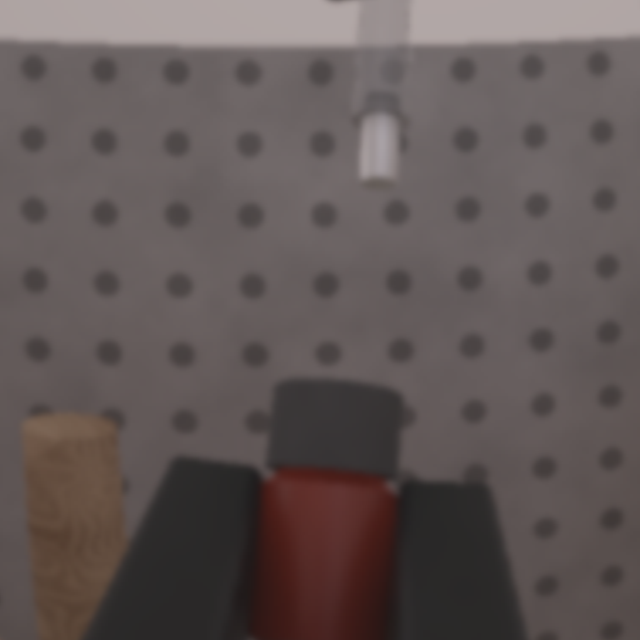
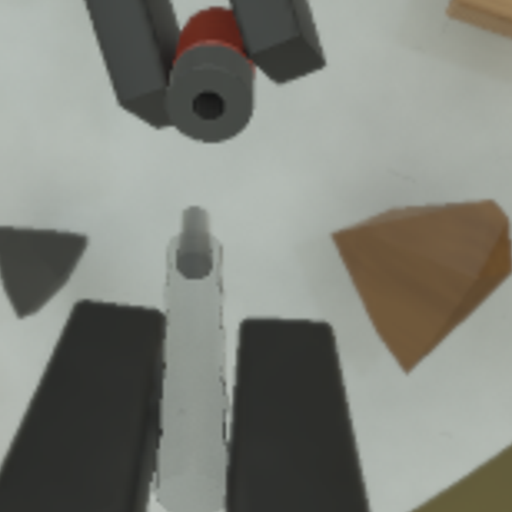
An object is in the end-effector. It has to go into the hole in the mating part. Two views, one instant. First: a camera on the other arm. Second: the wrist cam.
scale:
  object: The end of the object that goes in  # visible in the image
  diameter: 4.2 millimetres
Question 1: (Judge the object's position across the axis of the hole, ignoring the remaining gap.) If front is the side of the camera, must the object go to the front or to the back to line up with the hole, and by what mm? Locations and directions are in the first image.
To the front, 4.4 mm.
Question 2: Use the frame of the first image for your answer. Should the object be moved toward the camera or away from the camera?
toward the camera
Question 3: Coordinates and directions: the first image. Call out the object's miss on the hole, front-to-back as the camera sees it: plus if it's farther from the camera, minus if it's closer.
+4.4 mm
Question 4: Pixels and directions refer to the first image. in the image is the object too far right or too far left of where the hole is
too far right
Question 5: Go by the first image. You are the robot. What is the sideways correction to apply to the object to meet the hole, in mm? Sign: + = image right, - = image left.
-2.3 mm
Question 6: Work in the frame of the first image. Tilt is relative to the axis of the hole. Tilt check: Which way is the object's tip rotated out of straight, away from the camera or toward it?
The tip is rotated 3° toward the camera.
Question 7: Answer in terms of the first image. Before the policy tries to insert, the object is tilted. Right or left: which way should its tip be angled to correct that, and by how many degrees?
Left, 3 degrees
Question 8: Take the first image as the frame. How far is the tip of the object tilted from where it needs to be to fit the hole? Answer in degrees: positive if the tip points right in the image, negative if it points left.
+3°
